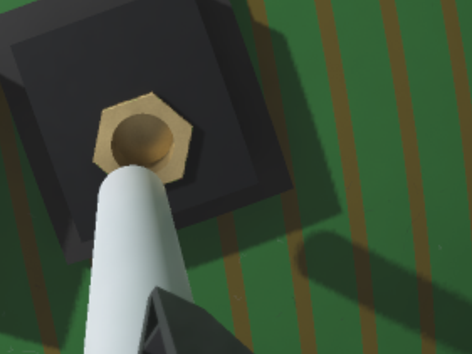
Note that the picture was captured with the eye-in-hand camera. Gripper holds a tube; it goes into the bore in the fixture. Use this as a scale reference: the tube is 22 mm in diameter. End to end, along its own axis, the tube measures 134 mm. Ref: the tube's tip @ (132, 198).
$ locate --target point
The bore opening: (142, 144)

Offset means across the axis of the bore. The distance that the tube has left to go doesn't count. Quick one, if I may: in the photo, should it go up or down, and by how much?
Up, 13.0 mm
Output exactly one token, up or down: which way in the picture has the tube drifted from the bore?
down
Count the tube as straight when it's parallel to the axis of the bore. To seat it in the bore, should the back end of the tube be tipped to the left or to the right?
left
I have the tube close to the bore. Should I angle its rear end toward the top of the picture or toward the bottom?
Top
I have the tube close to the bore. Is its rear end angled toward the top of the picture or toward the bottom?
Bottom
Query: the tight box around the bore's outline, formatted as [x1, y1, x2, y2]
[111, 113, 174, 175]
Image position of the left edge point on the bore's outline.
(110, 144)
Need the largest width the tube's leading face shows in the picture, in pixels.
68 px
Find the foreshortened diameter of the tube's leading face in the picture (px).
64 px
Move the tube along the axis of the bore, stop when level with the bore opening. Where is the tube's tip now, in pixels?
(134, 180)
